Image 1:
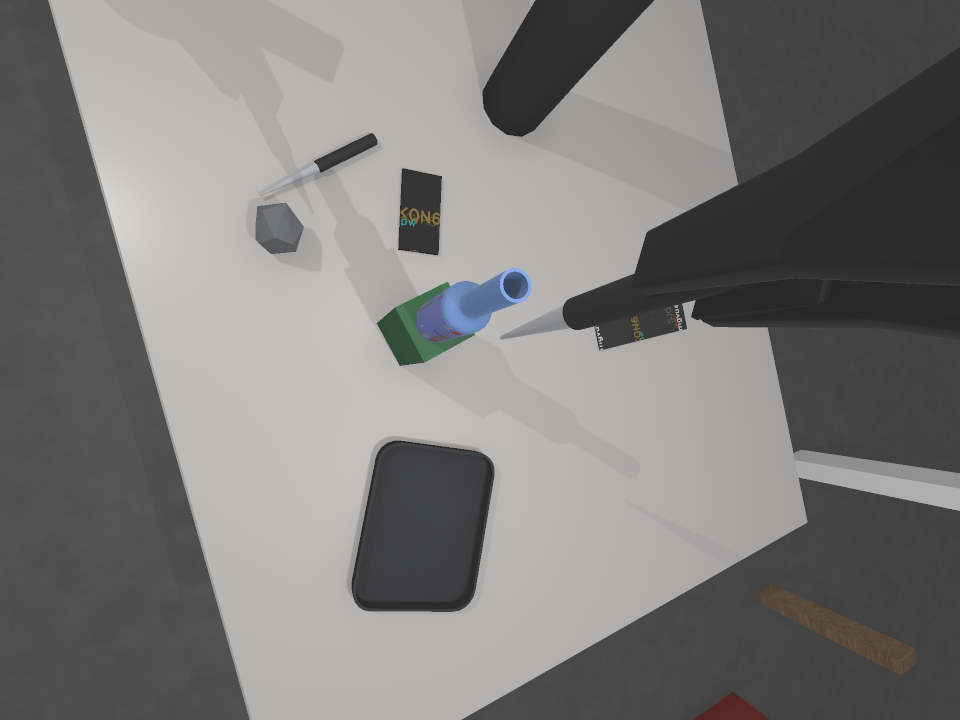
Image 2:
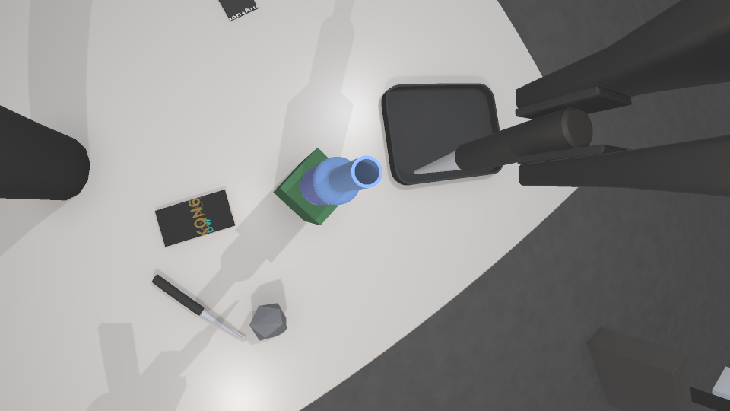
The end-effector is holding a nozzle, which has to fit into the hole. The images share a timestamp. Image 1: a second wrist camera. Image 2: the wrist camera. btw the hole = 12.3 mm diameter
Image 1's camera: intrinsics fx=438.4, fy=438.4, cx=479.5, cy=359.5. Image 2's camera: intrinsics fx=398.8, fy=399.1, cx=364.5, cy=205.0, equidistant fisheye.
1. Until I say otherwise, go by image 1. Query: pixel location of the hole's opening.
(515, 285)
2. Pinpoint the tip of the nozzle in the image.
(501, 337)
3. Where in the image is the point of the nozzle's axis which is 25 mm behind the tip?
(529, 328)
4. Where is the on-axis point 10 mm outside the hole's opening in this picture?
(526, 280)
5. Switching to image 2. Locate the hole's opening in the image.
(367, 171)
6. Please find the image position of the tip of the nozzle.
(415, 172)
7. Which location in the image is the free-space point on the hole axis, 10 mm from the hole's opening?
(373, 169)
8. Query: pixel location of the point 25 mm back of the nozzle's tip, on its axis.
(435, 166)
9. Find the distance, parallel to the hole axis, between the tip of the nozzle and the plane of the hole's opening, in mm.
1.3 mm
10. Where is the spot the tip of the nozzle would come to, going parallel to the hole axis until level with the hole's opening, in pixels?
(414, 172)
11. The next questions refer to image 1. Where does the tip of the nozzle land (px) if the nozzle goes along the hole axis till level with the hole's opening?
(500, 337)
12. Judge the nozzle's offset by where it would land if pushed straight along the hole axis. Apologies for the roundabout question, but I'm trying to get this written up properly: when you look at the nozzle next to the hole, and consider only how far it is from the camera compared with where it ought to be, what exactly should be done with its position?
Move it farther from the camera
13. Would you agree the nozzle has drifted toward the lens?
Yes
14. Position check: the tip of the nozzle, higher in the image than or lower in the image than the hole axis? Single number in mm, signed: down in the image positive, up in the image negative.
+19.7
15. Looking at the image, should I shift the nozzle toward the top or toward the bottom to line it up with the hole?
Shift it toward the top of the image.
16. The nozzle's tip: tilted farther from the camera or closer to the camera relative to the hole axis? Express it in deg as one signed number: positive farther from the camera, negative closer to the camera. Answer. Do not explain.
-3
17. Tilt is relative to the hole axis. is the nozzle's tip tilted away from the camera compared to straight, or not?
no
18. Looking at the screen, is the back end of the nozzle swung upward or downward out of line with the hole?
upward
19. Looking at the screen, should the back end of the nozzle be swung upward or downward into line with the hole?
downward
